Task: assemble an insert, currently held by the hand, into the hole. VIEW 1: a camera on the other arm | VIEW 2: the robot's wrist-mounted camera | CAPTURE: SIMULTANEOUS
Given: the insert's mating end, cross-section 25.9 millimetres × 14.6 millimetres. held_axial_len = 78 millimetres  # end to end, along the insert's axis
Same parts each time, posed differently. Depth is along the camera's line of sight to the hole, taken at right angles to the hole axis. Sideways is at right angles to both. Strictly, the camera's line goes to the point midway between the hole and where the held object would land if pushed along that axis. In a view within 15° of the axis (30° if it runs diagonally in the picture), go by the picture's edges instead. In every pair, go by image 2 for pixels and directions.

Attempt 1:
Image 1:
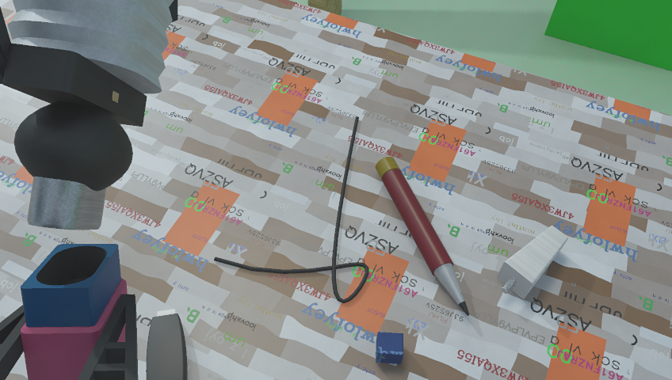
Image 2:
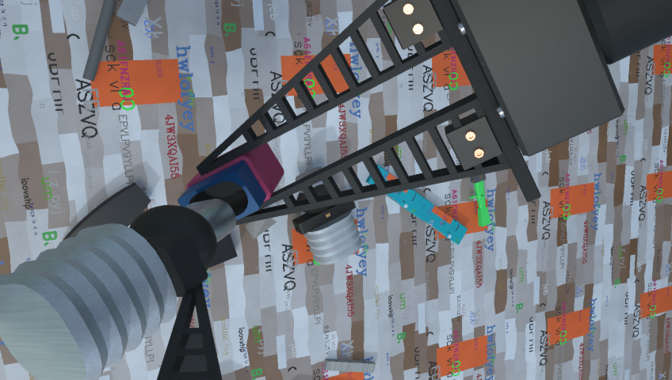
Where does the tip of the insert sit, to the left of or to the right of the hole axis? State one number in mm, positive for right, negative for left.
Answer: 1.1
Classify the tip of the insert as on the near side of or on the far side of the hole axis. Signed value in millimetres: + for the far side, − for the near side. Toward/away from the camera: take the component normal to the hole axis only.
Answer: -2.2
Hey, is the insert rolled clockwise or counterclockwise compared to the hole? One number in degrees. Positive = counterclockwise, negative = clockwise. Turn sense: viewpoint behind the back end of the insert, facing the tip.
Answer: -8
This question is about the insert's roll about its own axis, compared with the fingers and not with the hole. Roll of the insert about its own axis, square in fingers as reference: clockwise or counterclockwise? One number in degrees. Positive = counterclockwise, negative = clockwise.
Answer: 25
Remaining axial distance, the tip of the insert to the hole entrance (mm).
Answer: 13.1 mm

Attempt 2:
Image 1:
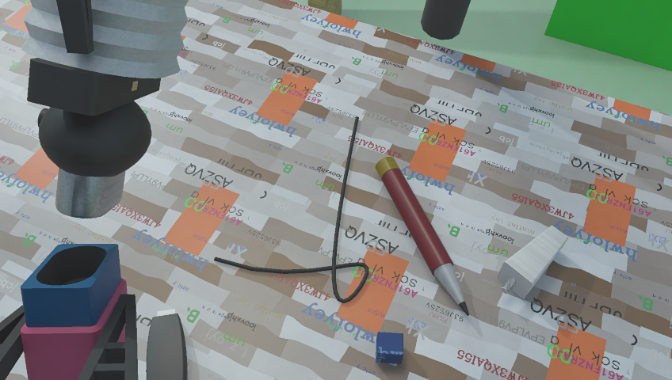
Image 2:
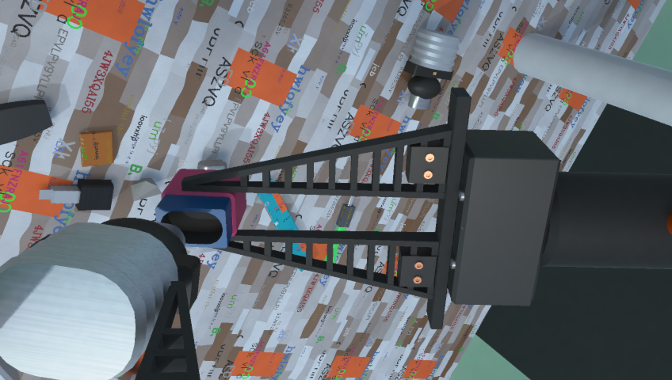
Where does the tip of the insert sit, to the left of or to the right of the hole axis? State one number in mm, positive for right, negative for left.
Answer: -10.7
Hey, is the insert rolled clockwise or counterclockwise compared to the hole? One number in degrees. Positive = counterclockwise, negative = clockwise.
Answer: -6
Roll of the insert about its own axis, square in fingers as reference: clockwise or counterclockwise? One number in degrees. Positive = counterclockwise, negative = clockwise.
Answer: -8
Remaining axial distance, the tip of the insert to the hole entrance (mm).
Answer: 15.4 mm
